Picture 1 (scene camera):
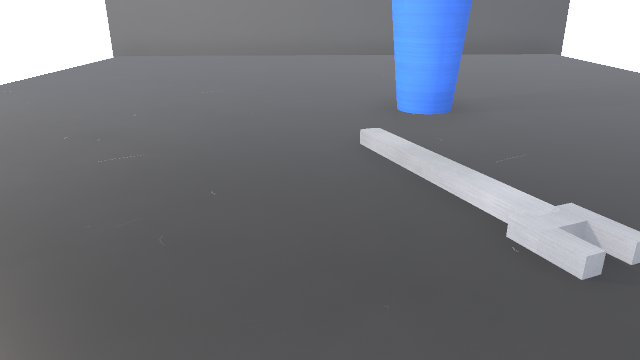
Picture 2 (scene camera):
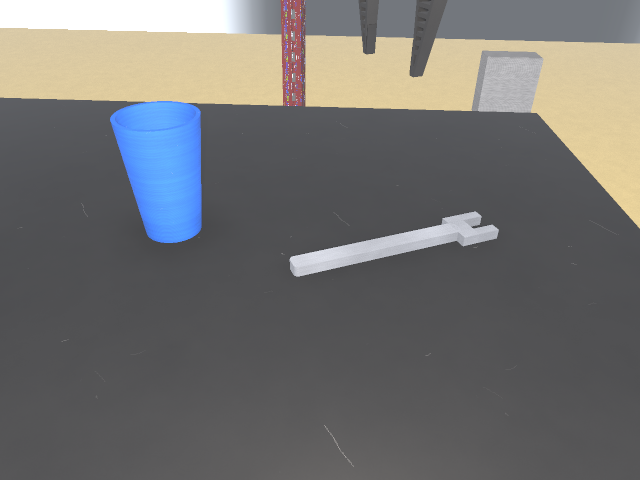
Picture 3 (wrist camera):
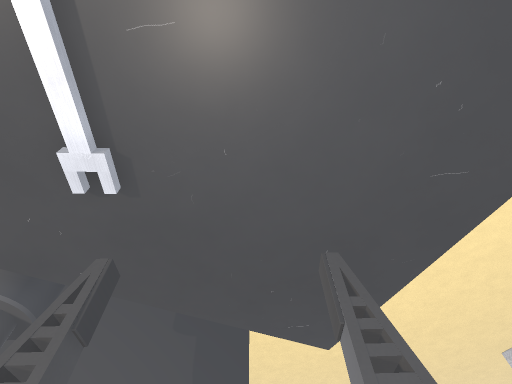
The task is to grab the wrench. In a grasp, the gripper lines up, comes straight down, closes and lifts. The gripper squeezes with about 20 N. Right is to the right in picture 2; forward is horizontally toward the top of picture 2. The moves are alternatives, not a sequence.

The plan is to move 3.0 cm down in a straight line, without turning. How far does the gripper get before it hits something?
All the way

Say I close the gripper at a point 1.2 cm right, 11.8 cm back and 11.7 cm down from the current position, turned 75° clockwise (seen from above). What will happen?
A finger hits the wrench on the way in.

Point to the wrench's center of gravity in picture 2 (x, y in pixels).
(404, 242)

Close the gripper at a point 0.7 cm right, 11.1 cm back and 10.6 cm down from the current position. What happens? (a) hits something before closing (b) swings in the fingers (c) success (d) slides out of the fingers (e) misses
e

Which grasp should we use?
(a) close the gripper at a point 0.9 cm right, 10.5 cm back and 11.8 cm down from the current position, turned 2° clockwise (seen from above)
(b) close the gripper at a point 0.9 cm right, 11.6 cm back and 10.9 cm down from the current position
(a)

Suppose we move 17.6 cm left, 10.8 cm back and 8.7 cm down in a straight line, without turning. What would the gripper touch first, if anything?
The cup
